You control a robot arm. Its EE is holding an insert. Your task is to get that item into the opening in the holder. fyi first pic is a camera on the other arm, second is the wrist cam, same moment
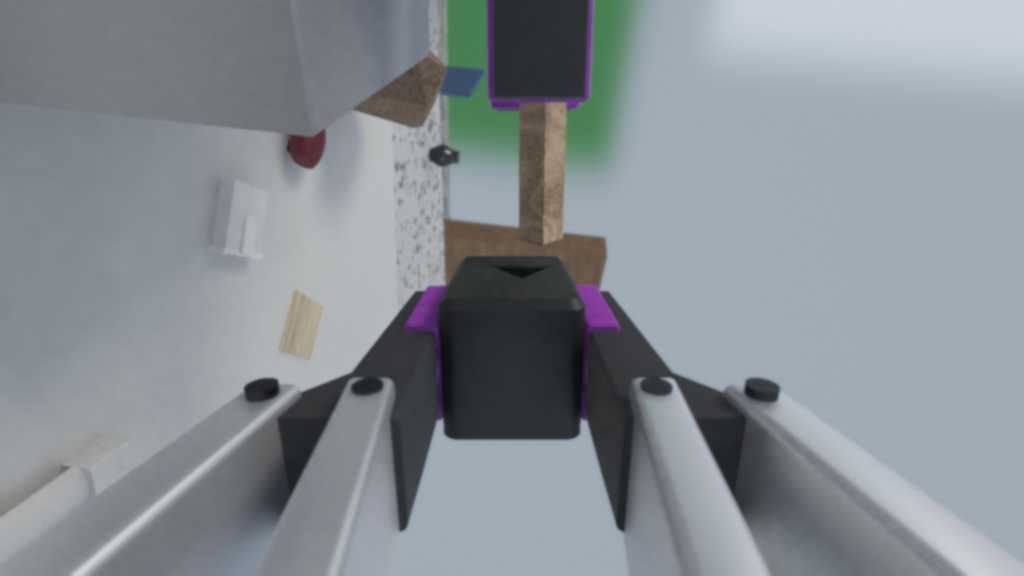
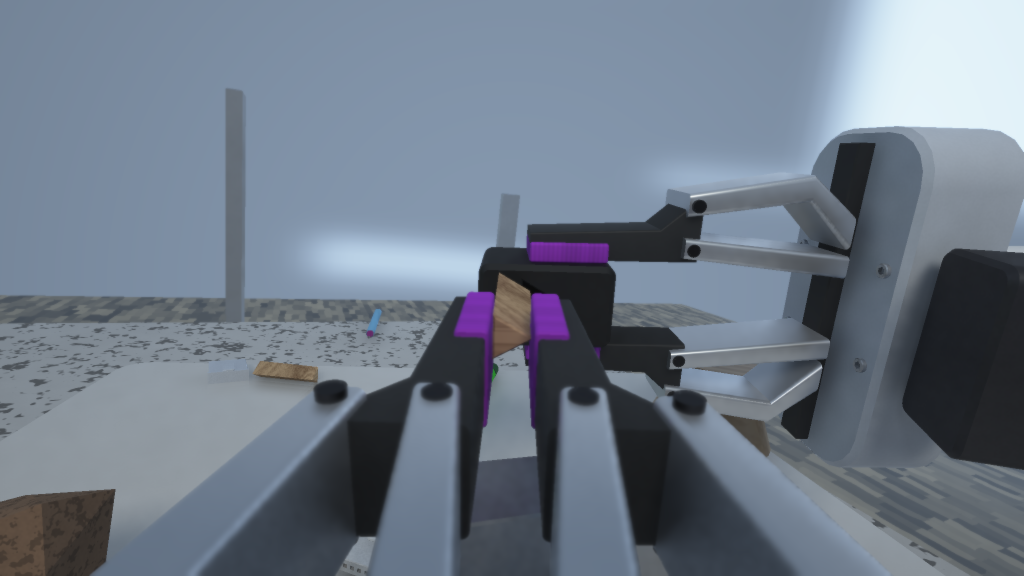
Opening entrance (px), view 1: (521, 269)
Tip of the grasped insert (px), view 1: (541, 242)
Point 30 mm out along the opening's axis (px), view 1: (521, 143)
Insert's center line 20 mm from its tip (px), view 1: (542, 163)
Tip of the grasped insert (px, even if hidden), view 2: (509, 290)
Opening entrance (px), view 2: (534, 301)
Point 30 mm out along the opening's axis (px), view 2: (537, 334)
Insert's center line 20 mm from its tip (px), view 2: (508, 309)
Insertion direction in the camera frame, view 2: [0.01, -0.28, 0.96]
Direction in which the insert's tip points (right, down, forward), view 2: [0.01, -0.28, 0.96]
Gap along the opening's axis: 5.5 mm
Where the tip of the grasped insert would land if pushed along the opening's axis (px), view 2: (509, 285)
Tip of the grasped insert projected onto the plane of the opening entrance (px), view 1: (541, 262)
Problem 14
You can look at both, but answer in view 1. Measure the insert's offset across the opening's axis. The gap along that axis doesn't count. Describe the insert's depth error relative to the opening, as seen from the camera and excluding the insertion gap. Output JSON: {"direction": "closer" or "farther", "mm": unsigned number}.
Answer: {"direction": "farther", "mm": 8.8}
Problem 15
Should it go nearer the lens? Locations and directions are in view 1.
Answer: Yes
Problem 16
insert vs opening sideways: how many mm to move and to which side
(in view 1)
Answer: 5.1 mm, left
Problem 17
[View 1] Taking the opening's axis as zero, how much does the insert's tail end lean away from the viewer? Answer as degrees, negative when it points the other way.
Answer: 0
